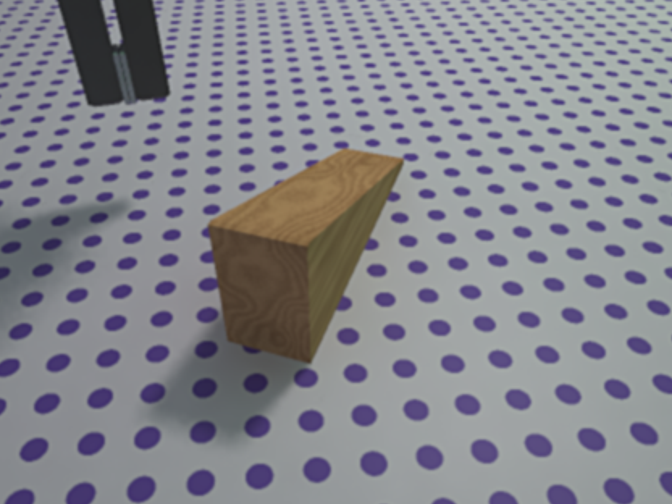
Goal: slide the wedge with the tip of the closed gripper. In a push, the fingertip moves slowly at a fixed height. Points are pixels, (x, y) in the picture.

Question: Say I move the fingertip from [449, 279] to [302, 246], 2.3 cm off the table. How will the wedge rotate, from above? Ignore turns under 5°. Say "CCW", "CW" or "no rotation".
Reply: CW
